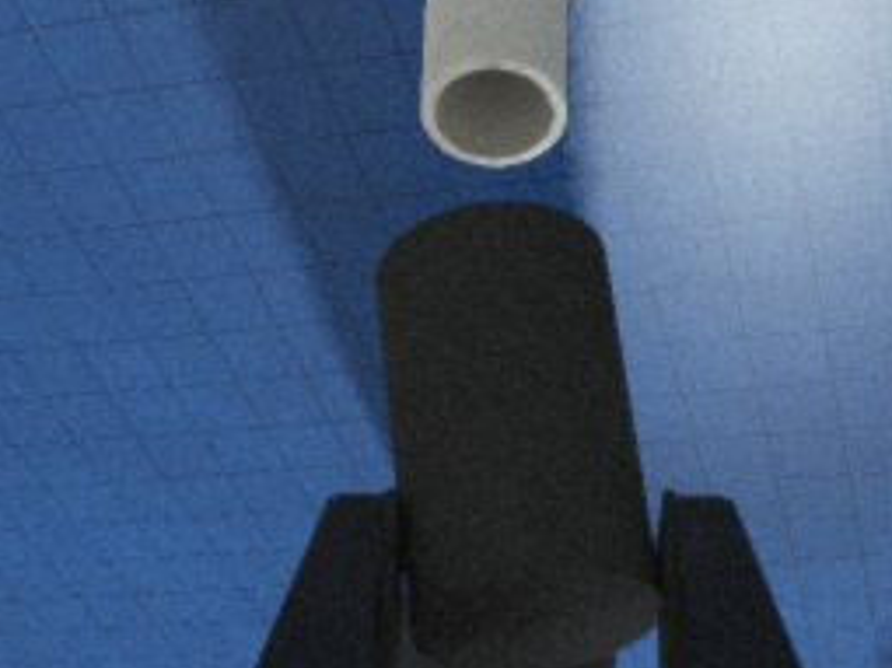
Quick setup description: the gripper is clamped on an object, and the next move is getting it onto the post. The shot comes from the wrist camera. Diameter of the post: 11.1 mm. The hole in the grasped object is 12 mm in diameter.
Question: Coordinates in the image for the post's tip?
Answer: [493, 114]

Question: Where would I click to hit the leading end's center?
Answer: [490, 269]

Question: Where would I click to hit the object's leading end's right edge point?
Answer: [605, 259]

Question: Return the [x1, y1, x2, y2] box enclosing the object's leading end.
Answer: [375, 197, 605, 333]

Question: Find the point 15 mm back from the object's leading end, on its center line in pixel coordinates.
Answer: [515, 453]

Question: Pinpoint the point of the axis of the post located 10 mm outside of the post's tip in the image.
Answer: [491, 214]

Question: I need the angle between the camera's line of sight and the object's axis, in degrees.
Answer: 56

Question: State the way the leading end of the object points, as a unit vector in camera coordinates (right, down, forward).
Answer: [-0.12, -0.92, 0.38]

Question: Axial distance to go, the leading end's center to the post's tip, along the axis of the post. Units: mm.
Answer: 15 mm

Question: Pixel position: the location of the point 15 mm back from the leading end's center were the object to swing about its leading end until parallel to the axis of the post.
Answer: [486, 441]

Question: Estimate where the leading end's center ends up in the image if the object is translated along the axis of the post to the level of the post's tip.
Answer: [493, 118]

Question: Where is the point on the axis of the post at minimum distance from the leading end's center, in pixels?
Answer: [490, 265]

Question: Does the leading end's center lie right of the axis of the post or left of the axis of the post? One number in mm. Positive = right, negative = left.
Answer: 0

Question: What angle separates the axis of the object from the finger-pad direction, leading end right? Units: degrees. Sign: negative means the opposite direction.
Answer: -7

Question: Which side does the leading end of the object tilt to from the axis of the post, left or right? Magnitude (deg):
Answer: 7° left

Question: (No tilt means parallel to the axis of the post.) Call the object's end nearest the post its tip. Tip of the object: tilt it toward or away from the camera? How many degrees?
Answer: Away, 7°
